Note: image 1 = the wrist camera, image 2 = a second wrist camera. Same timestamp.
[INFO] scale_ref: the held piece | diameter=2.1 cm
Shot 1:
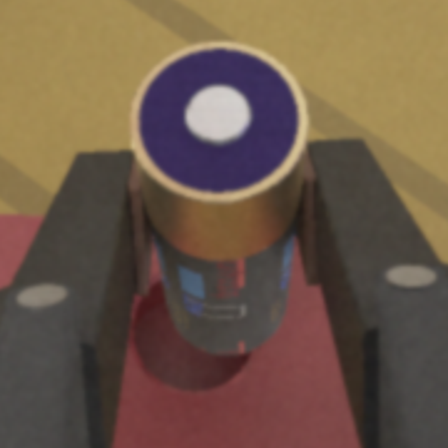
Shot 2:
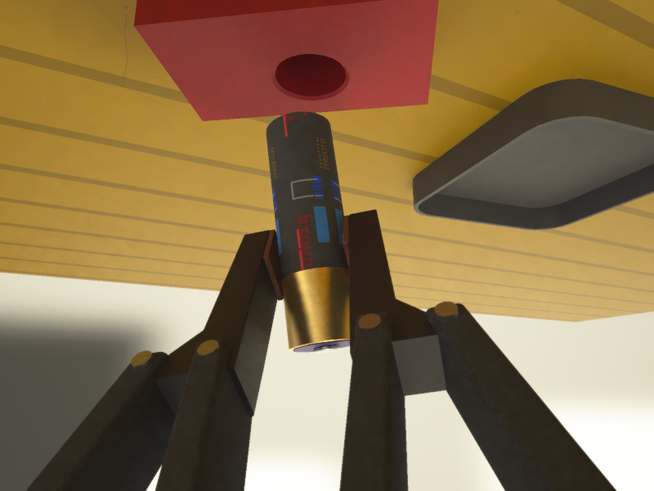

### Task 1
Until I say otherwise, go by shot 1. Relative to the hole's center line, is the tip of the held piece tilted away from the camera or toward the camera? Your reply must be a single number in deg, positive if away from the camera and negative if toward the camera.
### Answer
3

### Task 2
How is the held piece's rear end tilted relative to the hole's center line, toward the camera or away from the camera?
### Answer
toward
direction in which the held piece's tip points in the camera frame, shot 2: [-0.13, -0.95, 0.30]
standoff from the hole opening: 17.8 mm
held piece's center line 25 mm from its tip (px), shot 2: [307, 200]

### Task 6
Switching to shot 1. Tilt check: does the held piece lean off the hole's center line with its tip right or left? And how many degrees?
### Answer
7° right

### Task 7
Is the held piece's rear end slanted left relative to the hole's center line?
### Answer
yes
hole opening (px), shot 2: [310, 78]
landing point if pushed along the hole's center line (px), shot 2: [298, 81]
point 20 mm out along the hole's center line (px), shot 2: [310, 133]
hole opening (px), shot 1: [195, 327]
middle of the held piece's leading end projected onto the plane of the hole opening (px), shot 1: [216, 324]
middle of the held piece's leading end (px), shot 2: [298, 129]

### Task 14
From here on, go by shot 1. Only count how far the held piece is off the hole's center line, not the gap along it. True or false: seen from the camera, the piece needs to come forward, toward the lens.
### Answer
True

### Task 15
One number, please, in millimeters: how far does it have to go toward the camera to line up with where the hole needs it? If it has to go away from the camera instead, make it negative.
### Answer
+1.9 mm
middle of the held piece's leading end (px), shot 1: [227, 295]
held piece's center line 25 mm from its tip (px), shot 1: [225, 247]
